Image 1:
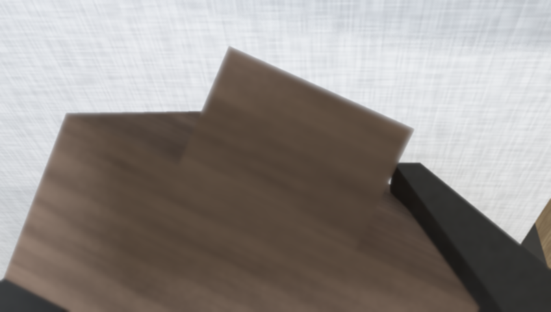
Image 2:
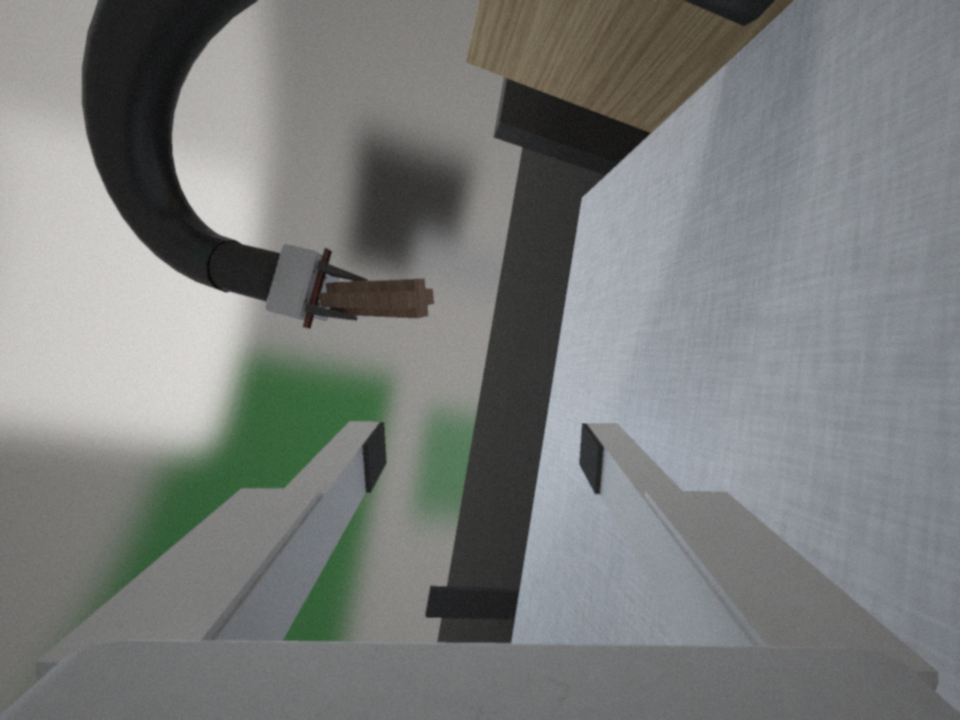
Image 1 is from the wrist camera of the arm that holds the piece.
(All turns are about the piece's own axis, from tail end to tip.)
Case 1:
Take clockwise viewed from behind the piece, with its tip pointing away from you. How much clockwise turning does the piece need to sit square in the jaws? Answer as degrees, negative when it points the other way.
-24
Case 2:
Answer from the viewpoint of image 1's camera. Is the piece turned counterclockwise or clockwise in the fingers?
Clockwise
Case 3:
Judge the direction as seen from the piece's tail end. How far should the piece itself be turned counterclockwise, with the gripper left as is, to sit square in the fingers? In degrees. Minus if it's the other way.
24
